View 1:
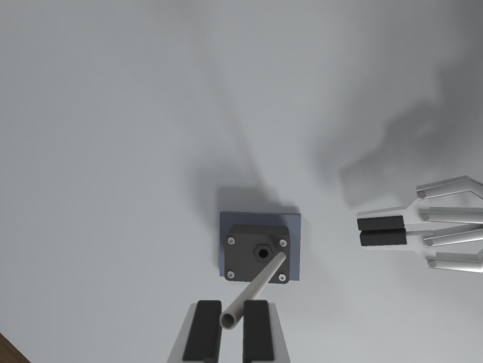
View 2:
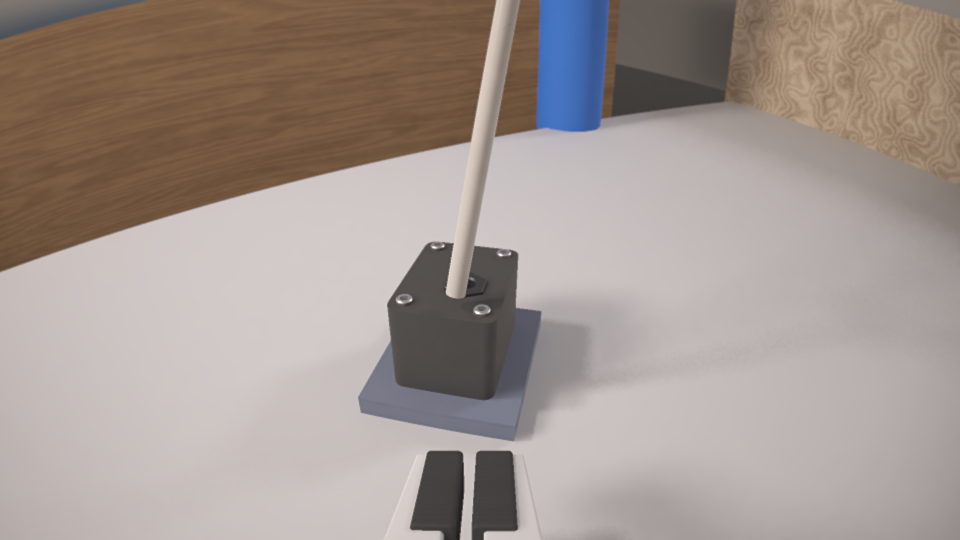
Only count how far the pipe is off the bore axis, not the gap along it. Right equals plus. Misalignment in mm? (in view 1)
13.7 mm
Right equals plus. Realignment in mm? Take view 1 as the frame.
-13.7 mm
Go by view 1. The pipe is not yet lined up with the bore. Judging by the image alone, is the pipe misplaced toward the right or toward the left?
Toward the right
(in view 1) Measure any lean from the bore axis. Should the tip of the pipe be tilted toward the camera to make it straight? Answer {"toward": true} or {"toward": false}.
{"toward": true}
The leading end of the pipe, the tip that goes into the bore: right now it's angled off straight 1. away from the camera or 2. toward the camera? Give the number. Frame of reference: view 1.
1
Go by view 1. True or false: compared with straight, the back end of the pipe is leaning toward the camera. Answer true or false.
true
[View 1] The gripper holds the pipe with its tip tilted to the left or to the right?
The tip is tilted to the right.
